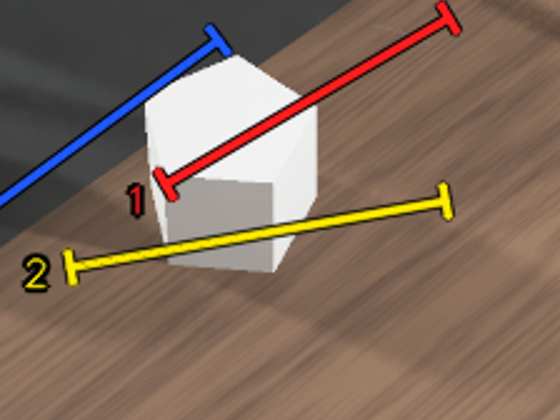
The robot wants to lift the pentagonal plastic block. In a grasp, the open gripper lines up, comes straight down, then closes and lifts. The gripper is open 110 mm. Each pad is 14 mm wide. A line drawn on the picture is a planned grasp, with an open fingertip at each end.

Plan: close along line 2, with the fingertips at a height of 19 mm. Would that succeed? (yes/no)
no
